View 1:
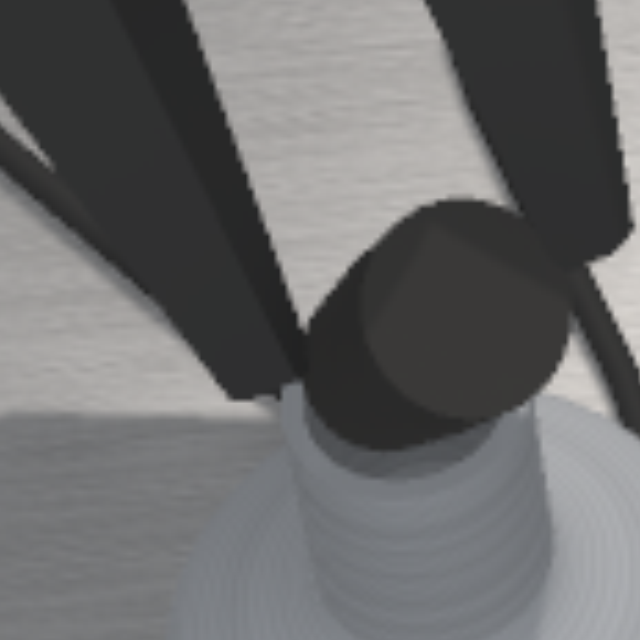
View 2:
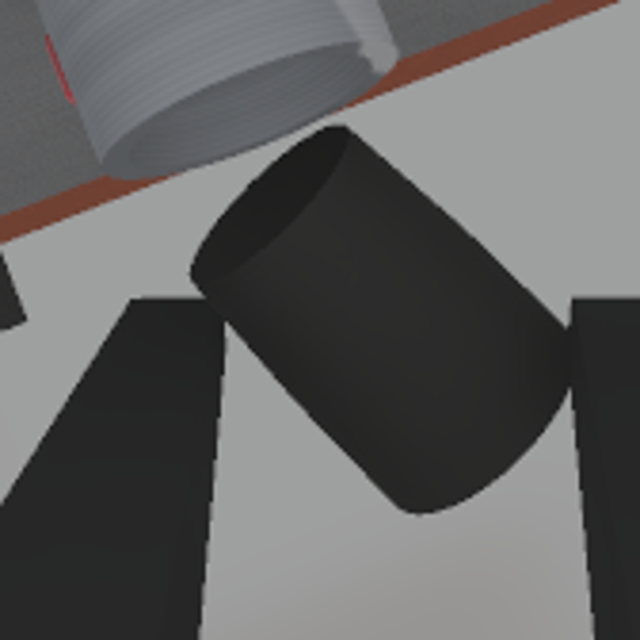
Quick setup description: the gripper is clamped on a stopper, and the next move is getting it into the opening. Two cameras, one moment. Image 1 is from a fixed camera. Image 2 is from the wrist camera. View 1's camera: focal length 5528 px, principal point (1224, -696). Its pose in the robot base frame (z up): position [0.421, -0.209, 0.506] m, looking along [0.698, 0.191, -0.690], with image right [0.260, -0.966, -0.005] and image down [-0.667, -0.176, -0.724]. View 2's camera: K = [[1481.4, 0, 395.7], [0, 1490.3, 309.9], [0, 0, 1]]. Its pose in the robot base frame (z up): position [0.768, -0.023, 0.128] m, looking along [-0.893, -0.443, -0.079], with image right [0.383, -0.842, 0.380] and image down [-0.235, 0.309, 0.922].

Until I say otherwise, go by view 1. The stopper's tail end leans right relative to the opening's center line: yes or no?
yes
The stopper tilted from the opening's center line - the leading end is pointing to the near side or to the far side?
far side
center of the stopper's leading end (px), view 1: (383, 363)
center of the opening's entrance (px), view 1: (405, 394)
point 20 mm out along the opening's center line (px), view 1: (380, 254)
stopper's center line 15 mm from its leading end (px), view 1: (437, 327)
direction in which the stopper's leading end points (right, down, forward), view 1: [-0.43, 0.36, 0.83]
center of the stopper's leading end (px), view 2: (268, 202)
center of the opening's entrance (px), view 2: (252, 113)
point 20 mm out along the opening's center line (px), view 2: (362, 384)
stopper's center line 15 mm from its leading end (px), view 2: (410, 345)
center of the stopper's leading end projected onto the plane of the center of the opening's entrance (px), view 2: (235, 123)
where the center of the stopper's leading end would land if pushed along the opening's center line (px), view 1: (391, 404)
